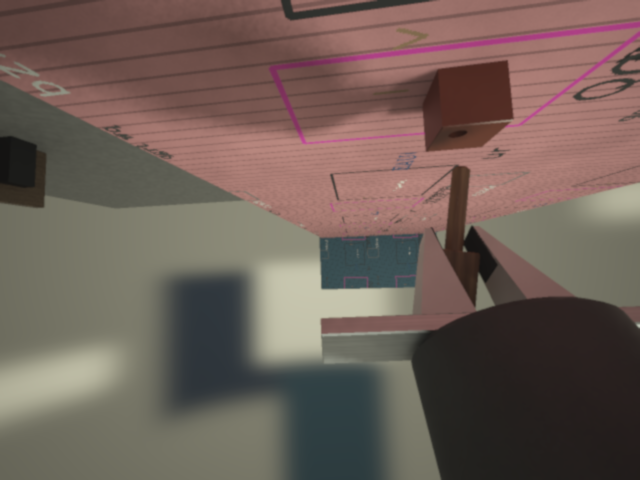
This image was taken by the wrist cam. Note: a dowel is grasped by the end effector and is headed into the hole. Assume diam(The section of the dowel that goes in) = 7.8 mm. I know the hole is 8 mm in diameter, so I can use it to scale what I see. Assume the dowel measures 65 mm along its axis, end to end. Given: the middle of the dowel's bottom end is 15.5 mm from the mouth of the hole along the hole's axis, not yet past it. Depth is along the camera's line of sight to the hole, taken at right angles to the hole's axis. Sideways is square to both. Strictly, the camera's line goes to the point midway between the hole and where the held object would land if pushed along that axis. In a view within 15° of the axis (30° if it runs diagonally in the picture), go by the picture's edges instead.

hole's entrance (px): (457, 134)
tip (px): (461, 167)
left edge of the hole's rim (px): (448, 136)
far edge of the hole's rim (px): (458, 137)
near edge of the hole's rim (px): (457, 130)
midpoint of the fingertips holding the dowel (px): (447, 235)
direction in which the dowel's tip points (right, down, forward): [0.14, -0.99, 0.10]
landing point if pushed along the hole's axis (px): (458, 136)
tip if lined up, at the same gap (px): (460, 166)
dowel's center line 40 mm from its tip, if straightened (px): (468, 252)
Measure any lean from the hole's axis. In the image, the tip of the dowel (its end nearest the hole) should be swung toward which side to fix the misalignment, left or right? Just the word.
left
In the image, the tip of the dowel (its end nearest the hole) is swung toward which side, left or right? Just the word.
right
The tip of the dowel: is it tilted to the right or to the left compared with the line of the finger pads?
right
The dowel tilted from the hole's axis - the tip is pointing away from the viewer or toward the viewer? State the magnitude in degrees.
away, 6°
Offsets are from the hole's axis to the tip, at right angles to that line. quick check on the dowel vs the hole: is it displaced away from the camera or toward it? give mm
away from the camera, 2.9 mm
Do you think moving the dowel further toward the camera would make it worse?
No
